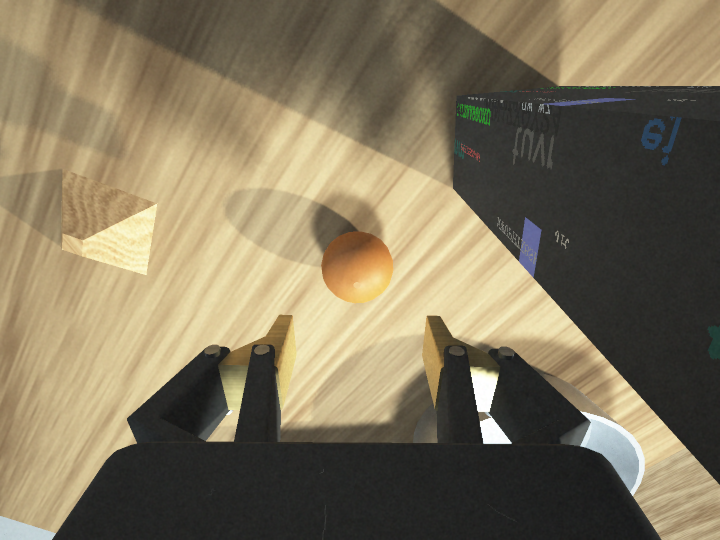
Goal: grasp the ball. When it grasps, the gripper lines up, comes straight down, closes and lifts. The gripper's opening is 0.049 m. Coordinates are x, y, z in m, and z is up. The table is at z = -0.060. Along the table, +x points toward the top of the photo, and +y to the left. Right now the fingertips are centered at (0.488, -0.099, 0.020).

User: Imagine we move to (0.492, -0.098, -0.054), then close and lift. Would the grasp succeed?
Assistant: Yes.

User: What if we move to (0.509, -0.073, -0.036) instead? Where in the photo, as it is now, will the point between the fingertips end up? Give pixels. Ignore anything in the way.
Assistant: (307, 231)

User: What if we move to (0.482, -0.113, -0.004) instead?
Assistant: (390, 313)

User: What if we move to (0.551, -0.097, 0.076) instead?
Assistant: (346, 238)

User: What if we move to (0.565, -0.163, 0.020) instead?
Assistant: (590, 113)

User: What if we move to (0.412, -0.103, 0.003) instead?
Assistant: (366, 431)

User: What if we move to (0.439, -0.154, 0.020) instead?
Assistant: (483, 425)

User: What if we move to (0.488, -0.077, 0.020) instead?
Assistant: (302, 336)

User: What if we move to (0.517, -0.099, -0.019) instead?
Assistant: (359, 228)
